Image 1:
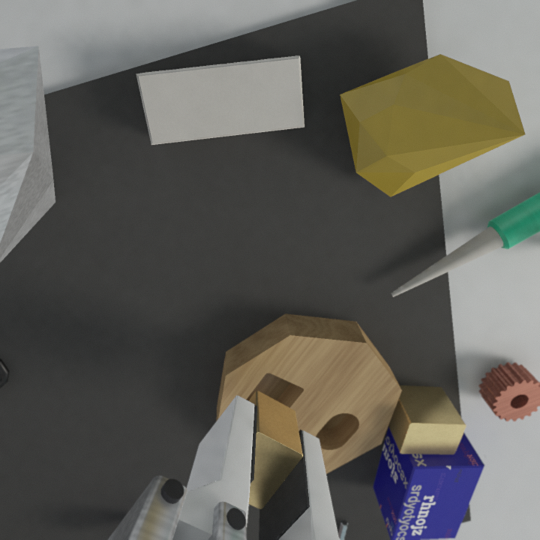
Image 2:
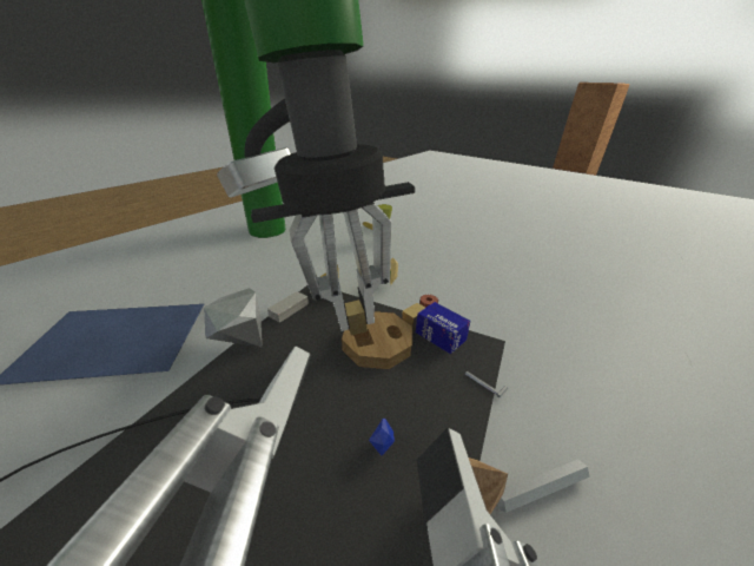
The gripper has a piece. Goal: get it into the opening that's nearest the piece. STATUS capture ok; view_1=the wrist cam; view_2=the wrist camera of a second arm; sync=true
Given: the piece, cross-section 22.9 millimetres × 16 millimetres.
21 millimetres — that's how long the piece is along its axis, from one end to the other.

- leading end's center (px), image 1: (258, 425)

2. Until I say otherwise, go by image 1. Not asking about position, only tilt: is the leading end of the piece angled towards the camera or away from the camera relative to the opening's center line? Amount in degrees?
away, 9.2°

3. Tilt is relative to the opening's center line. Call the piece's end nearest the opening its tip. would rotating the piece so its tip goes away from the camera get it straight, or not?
no
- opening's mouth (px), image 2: (363, 337)
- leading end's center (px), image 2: (356, 326)
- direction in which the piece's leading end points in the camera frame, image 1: [-0.05, -0.29, 0.96]
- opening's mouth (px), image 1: (269, 402)

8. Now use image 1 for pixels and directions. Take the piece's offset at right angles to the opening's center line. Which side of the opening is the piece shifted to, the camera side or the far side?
The camera side, 3.9 mm.

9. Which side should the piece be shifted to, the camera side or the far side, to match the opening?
The far side, 3.9 mm.
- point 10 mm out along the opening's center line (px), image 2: (363, 329)
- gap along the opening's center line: 14.6 mm
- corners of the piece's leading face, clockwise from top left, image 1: (256, 389), (296, 411), (259, 460), (220, 440)
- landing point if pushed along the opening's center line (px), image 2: (357, 338)
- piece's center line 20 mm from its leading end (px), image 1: (259, 468)
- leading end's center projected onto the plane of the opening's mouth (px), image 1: (255, 396)
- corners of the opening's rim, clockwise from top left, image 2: (352, 331), (368, 328), (374, 344), (357, 347)

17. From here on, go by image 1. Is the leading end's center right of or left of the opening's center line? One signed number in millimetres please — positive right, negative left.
-4.7

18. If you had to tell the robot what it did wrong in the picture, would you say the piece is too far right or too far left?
I'd say it's too far left.

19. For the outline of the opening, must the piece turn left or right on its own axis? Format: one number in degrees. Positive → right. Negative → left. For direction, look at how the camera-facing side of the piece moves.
-0.9
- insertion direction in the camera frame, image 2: [-0.02, 0.85, 0.53]
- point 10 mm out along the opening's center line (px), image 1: (271, 422)

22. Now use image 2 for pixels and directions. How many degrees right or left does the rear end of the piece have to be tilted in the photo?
8.1° right.
